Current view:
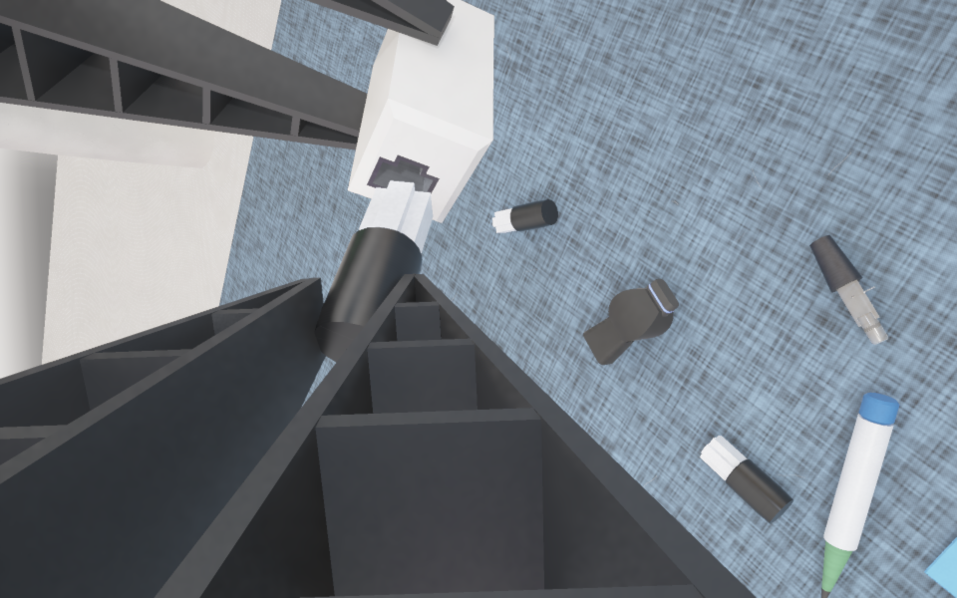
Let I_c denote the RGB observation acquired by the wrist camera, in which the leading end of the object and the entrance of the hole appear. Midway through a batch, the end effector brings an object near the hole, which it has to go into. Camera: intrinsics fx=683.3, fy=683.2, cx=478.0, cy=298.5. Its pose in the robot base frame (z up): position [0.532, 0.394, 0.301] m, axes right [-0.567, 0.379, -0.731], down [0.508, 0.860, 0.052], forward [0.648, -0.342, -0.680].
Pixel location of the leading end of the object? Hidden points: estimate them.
(405, 201)

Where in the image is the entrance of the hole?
(402, 181)

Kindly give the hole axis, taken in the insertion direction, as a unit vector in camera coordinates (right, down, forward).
[0.02, -0.78, 0.63]

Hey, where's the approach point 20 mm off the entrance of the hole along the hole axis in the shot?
(394, 246)

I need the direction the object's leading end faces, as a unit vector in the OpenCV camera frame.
[0.17, -0.75, 0.64]

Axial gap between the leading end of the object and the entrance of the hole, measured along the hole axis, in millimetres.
11 mm

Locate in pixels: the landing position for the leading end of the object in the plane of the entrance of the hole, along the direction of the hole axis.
(409, 168)

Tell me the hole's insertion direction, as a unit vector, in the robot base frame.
[0.00, -0.88, -0.48]

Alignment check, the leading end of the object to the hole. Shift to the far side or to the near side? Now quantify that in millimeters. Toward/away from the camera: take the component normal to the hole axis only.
4 mm to the far side

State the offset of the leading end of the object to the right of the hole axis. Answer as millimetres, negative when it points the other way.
1

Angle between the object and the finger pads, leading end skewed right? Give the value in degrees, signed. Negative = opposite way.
11.2

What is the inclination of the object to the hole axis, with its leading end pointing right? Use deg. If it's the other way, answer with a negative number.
9.0

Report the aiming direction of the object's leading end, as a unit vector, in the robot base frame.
[-0.07, -0.80, -0.60]

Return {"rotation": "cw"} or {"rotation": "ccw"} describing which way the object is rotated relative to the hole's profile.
{"rotation": "ccw"}

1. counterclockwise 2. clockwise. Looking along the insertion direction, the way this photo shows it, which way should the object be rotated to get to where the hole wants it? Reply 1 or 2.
2

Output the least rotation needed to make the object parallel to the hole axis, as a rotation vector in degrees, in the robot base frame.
[-8, -2, 3]
